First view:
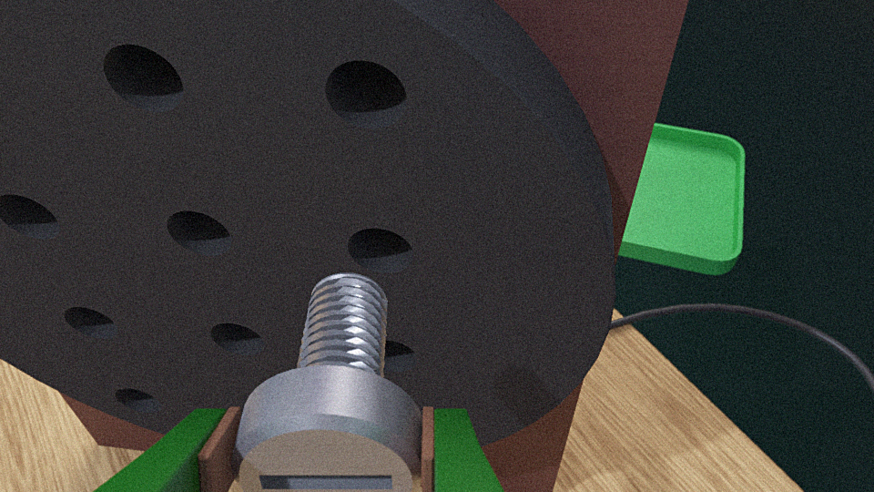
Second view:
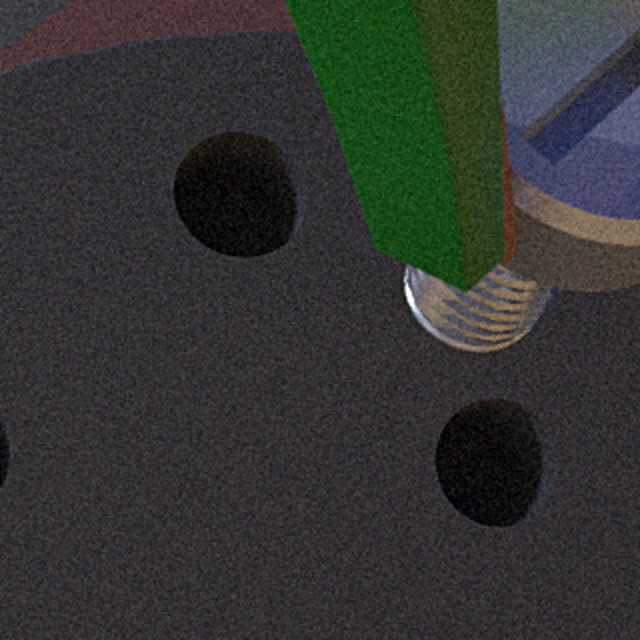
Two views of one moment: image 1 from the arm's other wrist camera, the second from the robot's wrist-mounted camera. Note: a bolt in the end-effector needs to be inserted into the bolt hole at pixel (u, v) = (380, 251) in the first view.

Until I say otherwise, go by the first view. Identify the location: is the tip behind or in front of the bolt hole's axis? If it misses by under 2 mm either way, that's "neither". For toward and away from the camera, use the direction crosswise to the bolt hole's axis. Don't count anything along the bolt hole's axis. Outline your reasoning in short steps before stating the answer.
The first view: tip at [349, 299], bolt hole at [380, 251]
The second view: tip at [470, 291], bolt hole at [497, 462]
Let g be the gap along the axis, d the offset away from the first view's camera, and s the offset to the right in the first view
s ≈ -4.1 mm
In the first view it looks 11.0 mm out along the axis: 0.76 g + 0.65 d + 0.01 s = 11.0
In the second view it looks -18.4 mm across the axis (down is positive): 0.99 d - 0.11 s = -18.4
Solving: g = 30.8 mm, d = -19.0 mm
Final answer: in front
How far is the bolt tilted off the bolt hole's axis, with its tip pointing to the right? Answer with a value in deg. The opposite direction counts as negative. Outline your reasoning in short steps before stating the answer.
Tip at [349, 299]
30 mm back along its center line: [333, 421]
If it were straight, that would be at [313, 434]
The difference has a component of 16.9 px to the right
At about 5.81 px/mm, that's 16.9 / 5.81 = 2.9 mm
Its rear end leans asin(2.9 / 30) = 6° that way, so its tip points to the left
Final answer: -6
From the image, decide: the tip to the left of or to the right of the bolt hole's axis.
left
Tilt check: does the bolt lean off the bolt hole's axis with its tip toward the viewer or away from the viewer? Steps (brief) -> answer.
Tip at [349, 299]
30 mm back along its center line: [333, 421]
If it were straight, that would be at [313, 434]
The difference has a component of 14.0 px toward the viewer
At about 2.64 px/mm, that's 14.0 / 2.64 = 5.3 mm
Its rear end leans asin(5.3 / 30) = 10° that way, so its tip points away from the viewer
Final answer: away
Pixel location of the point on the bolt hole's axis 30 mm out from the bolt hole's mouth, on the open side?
[355, 351]
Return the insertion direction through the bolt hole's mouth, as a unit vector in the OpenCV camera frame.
[0.13, -0.73, 0.67]
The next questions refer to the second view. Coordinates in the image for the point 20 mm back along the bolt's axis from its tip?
[528, 204]
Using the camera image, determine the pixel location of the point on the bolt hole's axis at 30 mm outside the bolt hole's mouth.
[585, 419]
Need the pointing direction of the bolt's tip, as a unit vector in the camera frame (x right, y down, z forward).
[-0.37, 0.47, 0.80]
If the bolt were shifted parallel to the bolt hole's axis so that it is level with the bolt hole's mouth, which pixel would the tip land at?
[396, 351]
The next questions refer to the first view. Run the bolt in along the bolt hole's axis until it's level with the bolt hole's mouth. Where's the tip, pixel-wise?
[377, 195]
